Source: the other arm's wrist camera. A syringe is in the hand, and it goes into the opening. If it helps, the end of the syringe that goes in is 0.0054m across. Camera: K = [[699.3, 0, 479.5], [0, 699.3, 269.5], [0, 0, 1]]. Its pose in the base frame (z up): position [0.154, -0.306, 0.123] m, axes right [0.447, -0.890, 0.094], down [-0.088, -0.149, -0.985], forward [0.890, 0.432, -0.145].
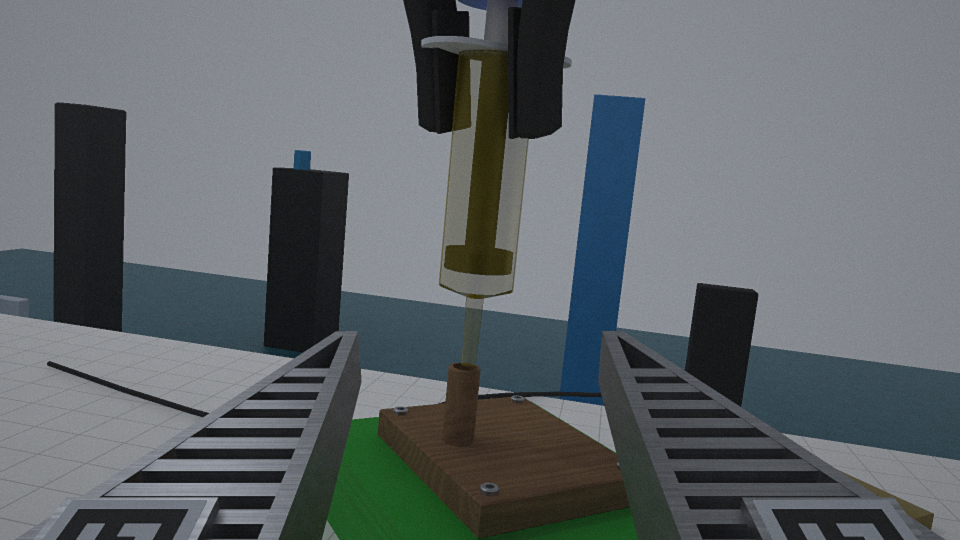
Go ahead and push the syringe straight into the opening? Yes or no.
No. Shift the syringe 1.1 mm to the left and 2.8 mm away from the viewer. Then guide it straight in.
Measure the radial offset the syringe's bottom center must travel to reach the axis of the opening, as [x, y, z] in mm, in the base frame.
[2.0, 2.2, 0.0]
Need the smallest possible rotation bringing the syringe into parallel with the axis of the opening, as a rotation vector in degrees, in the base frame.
[0, 0, 0]
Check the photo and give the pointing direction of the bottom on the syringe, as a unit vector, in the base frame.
[0.00, 0.00, -1.00]
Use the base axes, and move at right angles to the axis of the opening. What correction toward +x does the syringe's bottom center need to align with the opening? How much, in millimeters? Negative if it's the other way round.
2.0
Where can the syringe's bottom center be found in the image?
(468, 364)
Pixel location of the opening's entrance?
(464, 366)
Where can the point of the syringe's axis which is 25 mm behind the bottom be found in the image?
(476, 284)
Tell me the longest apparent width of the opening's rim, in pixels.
24 px
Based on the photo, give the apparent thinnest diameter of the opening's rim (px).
7 px
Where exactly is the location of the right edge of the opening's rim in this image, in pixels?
(476, 367)
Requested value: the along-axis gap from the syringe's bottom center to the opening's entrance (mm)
1.6 mm
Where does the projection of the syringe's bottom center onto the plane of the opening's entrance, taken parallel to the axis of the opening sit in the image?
(468, 369)
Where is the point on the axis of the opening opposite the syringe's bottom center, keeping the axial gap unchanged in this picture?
(465, 361)
